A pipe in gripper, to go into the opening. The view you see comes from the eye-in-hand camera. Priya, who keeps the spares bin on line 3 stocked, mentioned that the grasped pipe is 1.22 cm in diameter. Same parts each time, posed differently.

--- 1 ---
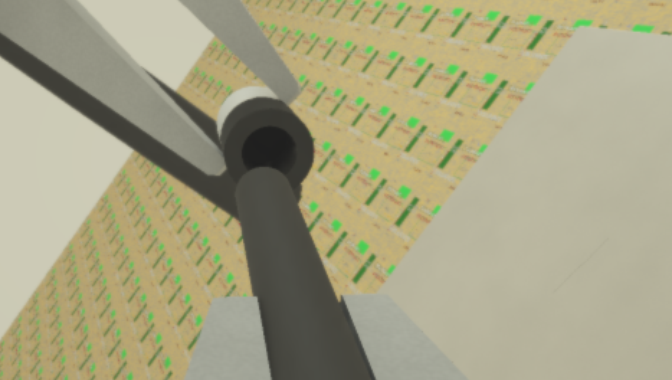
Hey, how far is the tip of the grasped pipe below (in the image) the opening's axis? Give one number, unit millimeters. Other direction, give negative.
3.3
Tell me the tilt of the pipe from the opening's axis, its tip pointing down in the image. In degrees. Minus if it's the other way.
-3
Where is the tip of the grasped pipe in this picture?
(263, 193)
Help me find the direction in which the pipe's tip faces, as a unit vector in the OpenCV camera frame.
[0.04, -0.26, 0.97]

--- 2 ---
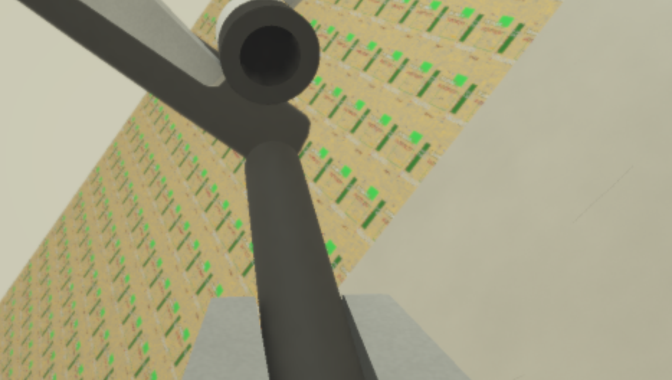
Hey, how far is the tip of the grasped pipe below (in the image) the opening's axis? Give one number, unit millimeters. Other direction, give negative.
21.7
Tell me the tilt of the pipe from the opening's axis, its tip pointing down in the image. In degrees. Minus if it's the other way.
-5
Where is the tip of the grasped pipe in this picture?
(272, 167)
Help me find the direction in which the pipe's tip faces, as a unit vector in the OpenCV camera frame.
[0.07, -0.35, 0.93]
